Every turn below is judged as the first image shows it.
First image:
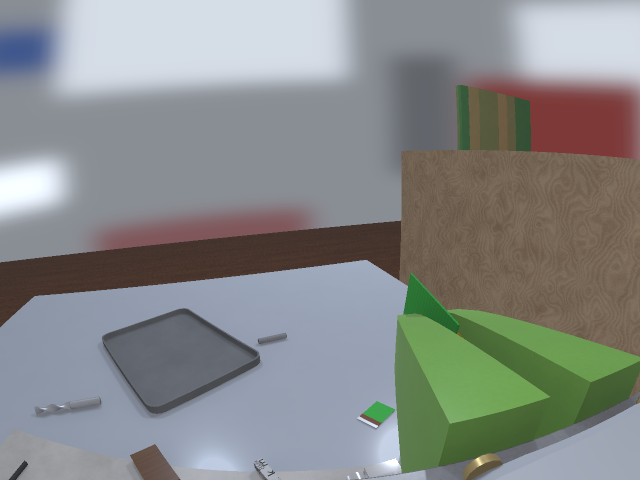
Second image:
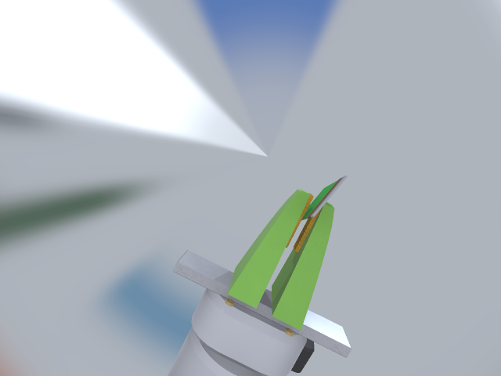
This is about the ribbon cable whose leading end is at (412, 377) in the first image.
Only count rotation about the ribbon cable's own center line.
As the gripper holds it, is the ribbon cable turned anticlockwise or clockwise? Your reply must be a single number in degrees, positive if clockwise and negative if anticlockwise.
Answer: -15
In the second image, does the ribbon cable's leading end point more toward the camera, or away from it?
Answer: toward
